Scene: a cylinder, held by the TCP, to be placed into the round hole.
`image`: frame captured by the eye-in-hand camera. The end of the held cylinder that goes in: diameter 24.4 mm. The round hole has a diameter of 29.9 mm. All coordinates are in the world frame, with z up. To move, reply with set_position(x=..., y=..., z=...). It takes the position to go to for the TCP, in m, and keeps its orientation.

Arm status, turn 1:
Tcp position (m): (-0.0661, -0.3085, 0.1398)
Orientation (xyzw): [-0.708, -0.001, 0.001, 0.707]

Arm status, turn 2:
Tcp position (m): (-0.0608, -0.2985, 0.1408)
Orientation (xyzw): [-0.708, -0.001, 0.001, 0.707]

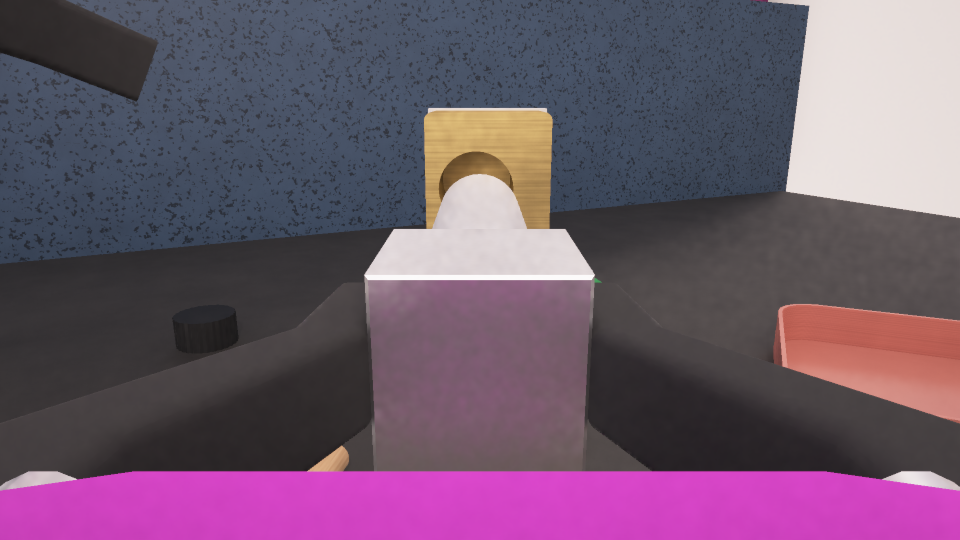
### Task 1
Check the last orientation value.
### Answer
[-0.708, -0.001, 0.001, 0.707]

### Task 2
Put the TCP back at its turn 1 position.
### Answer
set_position(x=-0.0661, y=-0.3085, z=0.1398)
